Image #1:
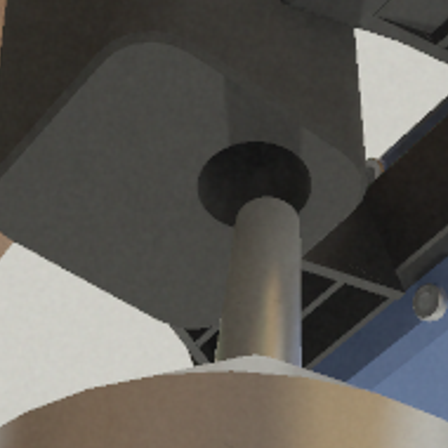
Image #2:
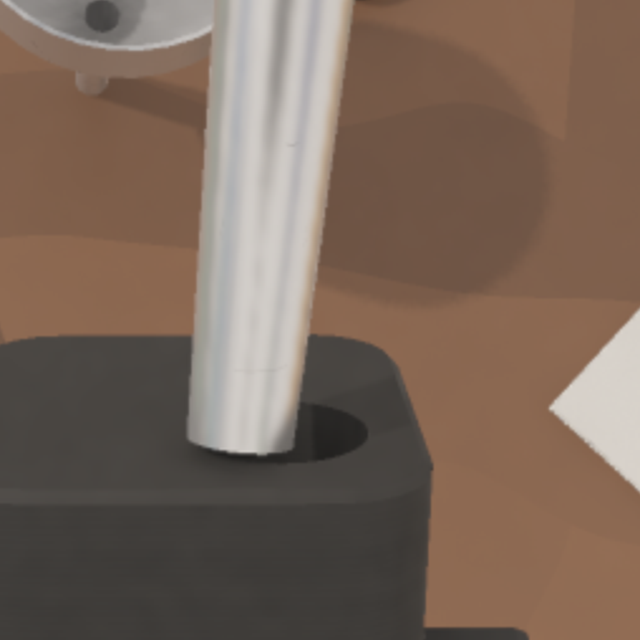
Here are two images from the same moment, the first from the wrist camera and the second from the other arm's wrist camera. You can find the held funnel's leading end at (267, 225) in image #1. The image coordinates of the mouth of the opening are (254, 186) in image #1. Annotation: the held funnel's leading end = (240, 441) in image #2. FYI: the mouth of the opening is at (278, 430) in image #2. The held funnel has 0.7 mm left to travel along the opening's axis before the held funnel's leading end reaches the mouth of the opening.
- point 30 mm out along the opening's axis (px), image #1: (260, 416)
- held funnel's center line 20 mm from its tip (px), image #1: (259, 344)
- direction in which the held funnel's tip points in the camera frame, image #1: [0.07, -0.69, 0.72]
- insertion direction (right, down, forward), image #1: [0.01, -0.81, 0.59]
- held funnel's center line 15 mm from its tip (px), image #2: (264, 192)
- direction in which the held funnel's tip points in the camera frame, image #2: [-0.08, 0.97, 0.23]
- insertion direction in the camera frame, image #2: [0.02, 0.93, 0.38]
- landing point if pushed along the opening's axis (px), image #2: (239, 452)
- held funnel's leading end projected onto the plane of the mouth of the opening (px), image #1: (267, 220)
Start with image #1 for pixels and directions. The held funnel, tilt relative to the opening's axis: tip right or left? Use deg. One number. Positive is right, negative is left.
3
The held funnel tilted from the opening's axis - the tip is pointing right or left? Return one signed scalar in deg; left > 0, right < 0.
-3
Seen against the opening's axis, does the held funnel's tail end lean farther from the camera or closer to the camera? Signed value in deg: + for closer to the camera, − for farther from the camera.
10
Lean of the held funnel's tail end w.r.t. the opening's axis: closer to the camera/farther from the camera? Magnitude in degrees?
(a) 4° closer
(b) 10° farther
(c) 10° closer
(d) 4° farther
c
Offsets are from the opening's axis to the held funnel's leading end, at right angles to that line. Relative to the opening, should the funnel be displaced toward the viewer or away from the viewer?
Toward the viewer
